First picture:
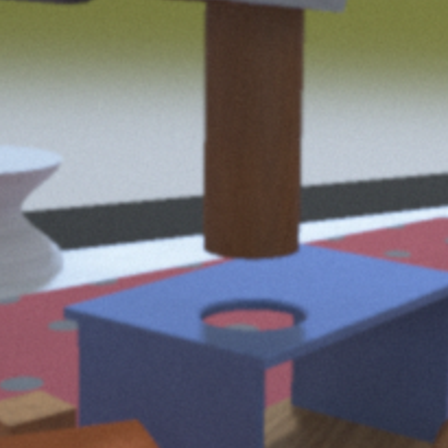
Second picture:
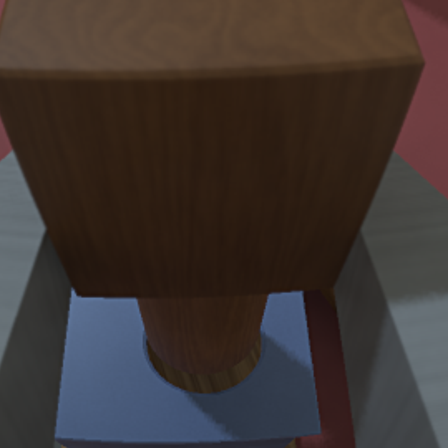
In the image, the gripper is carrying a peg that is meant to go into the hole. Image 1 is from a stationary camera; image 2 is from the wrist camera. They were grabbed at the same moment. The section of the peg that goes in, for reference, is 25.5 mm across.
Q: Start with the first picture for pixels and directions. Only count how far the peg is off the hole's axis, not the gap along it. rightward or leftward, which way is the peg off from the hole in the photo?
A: leftward
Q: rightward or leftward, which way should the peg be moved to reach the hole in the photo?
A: rightward
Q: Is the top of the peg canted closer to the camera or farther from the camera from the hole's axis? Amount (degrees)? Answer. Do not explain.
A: 0.2 degrees farther
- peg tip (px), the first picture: (251, 248)
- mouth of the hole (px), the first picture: (253, 313)
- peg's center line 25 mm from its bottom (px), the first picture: (253, 155)
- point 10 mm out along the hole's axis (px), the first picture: (254, 277)
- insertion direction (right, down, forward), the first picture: [-0.05, 0.98, 0.18]
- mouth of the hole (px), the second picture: (204, 340)
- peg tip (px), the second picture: (202, 323)
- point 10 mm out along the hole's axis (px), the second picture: (204, 330)
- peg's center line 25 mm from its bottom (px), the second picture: (202, 287)
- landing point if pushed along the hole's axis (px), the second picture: (202, 343)
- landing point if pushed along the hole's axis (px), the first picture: (250, 313)
